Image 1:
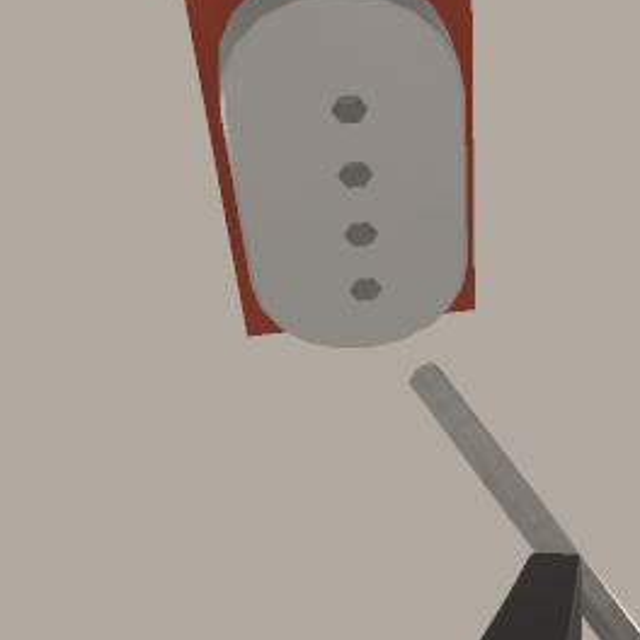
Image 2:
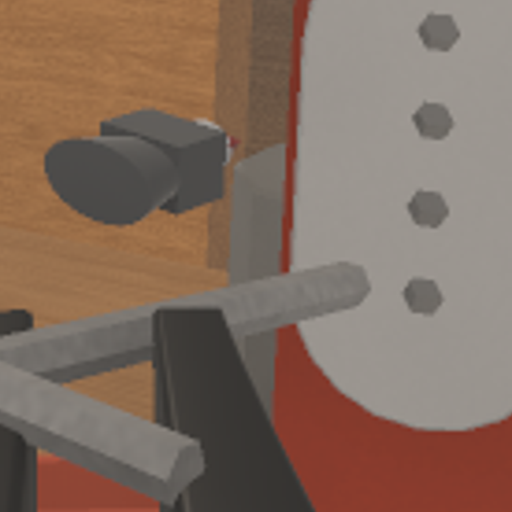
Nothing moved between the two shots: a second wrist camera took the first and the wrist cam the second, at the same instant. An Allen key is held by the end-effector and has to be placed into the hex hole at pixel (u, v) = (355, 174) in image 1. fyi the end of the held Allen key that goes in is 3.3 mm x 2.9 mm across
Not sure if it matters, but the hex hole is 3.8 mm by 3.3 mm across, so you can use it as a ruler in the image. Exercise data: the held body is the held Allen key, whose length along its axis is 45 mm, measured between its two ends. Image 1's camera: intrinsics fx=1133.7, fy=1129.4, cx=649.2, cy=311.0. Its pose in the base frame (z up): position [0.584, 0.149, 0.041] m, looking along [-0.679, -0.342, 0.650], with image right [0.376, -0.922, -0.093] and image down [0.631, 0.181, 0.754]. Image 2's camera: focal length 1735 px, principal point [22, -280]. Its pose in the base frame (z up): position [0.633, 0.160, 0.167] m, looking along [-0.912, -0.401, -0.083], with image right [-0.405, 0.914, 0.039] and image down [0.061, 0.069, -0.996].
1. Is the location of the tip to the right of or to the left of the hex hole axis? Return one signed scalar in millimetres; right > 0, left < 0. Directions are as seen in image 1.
+2.8

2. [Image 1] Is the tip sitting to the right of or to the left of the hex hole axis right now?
right

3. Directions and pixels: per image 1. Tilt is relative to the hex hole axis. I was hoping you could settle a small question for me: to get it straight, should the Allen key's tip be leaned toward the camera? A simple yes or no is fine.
No

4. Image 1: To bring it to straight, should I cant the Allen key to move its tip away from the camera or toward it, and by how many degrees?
Tip away from the camera, 12°

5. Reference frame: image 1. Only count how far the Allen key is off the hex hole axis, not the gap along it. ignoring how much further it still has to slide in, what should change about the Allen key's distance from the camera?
make it closer

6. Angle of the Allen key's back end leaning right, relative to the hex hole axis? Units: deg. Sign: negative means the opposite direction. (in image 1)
+21

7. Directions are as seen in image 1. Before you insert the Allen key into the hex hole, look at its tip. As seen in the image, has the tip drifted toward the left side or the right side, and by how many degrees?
The left side, 21 degrees
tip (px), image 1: [423, 373]
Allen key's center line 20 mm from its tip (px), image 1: [545, 535]
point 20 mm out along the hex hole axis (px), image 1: [376, 292]
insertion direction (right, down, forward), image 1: [-0.28, -0.65, 0.71]
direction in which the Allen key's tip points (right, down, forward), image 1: [-0.61, -0.67, 0.43]
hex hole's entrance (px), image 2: [428, 209]
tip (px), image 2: [353, 283]
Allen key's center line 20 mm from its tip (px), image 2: [201, 319]
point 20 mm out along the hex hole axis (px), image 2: [404, 294]
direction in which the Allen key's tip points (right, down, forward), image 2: [0.64, 0.13, 0.76]
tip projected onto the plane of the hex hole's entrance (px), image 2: [395, 165]
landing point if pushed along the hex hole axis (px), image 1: [386, 199]
